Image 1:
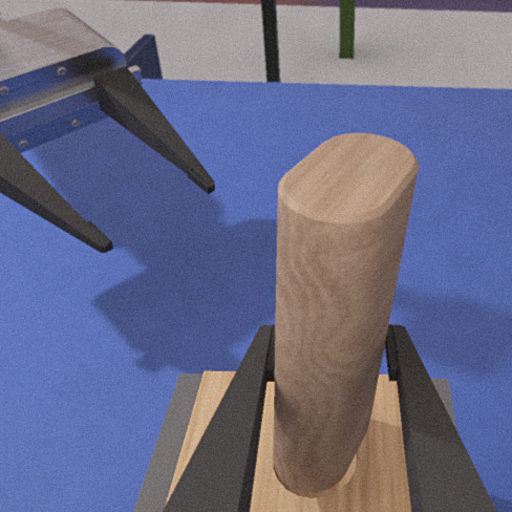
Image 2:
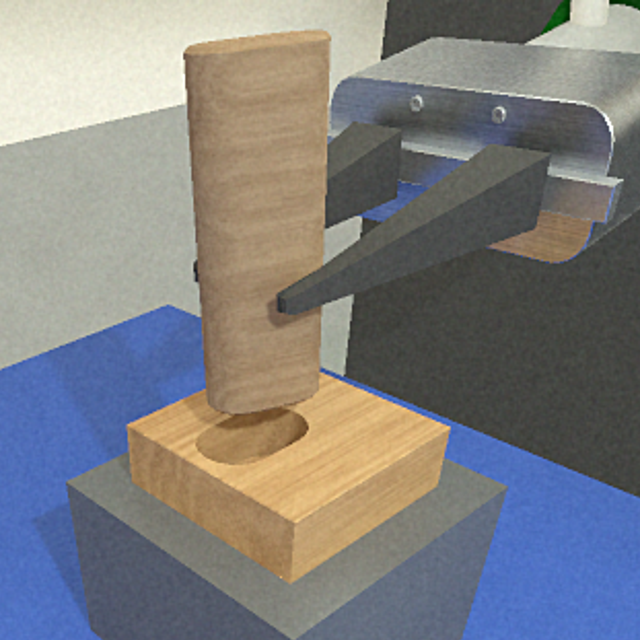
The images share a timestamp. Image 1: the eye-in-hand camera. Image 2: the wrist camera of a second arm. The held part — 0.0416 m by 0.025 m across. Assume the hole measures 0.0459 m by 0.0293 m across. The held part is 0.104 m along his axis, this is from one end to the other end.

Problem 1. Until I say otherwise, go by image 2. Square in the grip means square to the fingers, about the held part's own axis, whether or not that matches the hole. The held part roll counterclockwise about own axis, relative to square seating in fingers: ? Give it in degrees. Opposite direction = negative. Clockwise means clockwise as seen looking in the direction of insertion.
-26
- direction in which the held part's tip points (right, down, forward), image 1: [-0.10, 0.81, 0.58]
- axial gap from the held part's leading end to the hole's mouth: 11.1 mm
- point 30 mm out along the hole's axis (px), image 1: (315, 381)
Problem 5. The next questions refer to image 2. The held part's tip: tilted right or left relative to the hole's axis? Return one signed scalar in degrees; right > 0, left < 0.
3
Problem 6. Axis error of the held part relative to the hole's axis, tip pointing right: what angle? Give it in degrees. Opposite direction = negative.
3
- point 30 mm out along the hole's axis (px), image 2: (255, 355)
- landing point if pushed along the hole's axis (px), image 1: (323, 455)
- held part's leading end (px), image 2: (263, 395)
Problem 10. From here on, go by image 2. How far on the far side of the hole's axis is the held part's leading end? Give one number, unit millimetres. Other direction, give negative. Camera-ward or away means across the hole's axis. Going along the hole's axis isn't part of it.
7.7
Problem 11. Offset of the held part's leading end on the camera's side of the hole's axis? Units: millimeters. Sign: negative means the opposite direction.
-7.7
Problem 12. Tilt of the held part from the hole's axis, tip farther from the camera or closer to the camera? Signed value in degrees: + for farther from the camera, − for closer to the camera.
-3
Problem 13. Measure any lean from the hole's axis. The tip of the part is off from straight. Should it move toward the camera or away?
away
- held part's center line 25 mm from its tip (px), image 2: (261, 326)
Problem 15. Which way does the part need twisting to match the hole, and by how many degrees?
Counterclockwise, 24°
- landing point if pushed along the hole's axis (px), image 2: (261, 423)
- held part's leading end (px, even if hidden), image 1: (323, 436)
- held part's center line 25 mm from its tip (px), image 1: (328, 390)
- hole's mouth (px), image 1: (316, 435)
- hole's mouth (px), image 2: (252, 434)
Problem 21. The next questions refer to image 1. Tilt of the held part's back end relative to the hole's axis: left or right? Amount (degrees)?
4° right
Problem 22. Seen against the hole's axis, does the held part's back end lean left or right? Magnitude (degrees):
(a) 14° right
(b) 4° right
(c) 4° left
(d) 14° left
b
